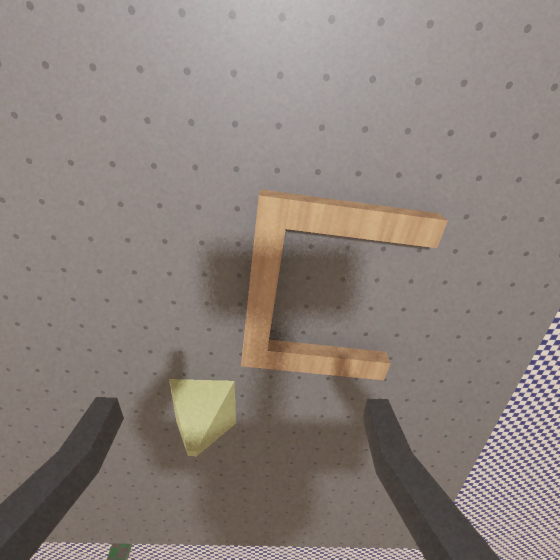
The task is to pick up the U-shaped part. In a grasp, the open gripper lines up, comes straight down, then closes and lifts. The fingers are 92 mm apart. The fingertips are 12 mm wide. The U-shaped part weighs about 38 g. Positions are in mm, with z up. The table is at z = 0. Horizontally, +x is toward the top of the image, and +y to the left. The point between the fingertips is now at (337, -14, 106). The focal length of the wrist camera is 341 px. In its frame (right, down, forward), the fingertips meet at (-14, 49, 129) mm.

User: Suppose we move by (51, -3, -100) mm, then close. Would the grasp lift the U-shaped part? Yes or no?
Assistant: No

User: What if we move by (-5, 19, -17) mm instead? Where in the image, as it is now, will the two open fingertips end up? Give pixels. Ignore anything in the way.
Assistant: (94, 381) and (309, 382)

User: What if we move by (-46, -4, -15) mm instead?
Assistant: (163, 446) and (353, 447)

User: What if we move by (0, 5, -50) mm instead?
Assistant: (151, 325) and (333, 326)

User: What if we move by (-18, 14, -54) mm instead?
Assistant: (142, 348) and (312, 349)

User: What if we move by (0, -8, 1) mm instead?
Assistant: (140, 409) and (384, 410)

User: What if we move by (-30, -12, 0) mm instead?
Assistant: (165, 457) and (383, 458)

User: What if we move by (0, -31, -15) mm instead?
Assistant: (209, 378) and (430, 379)

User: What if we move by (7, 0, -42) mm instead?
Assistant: (153, 324) and (347, 325)
